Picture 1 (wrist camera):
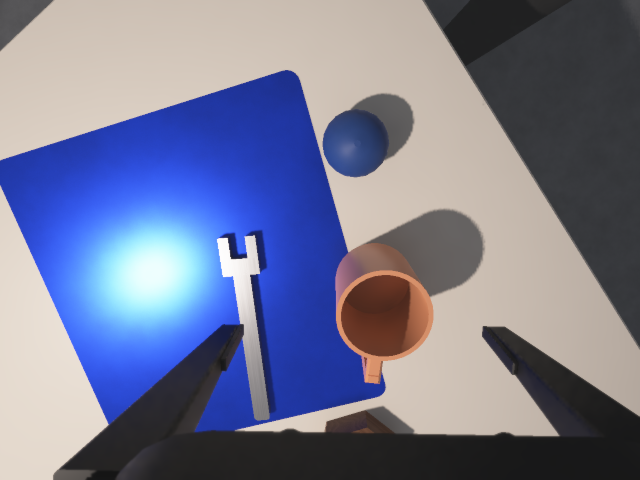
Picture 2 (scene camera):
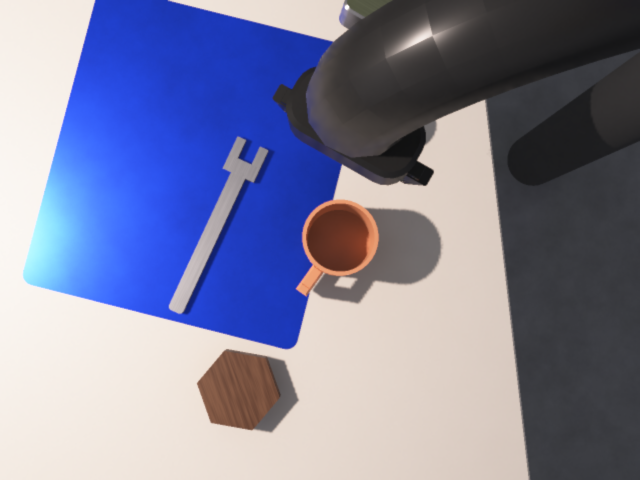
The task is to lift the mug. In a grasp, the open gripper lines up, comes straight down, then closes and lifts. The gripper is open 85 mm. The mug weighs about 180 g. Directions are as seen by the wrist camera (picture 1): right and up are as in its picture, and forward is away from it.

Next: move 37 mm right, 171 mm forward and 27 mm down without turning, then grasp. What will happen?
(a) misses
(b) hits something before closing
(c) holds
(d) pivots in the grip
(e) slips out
c

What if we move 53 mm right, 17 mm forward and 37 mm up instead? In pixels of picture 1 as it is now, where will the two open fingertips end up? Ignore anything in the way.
[382, 227] and [597, 227]

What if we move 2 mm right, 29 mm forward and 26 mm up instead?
[261, 253] and [460, 253]

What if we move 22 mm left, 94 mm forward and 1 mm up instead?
[236, 293] and [380, 293]

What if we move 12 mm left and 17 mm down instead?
[211, 375] and [448, 378]

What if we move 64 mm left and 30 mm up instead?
[68, 245] and [302, 245]

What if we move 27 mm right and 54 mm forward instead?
[319, 304] and [493, 306]
